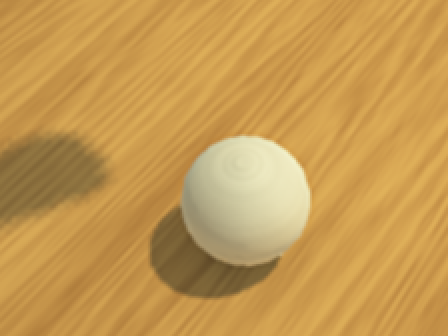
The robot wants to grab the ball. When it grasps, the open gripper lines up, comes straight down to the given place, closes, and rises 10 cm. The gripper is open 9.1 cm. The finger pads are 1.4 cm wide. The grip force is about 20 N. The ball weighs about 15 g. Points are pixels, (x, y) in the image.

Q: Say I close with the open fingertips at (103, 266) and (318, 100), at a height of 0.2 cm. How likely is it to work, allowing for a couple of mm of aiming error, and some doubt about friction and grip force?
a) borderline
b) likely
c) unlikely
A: c
